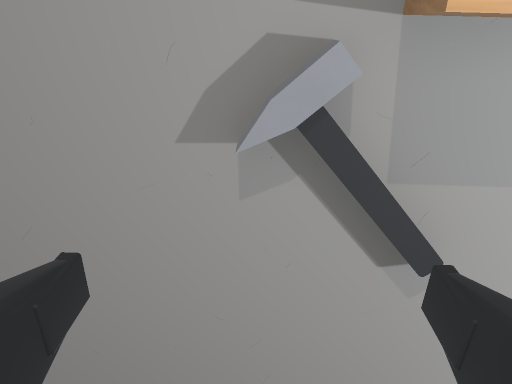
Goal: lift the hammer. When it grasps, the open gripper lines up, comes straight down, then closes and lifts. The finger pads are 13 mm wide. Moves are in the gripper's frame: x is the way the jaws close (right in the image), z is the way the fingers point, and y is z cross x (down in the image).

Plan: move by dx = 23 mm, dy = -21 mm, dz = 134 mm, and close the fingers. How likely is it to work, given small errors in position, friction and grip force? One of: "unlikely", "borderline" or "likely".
likely
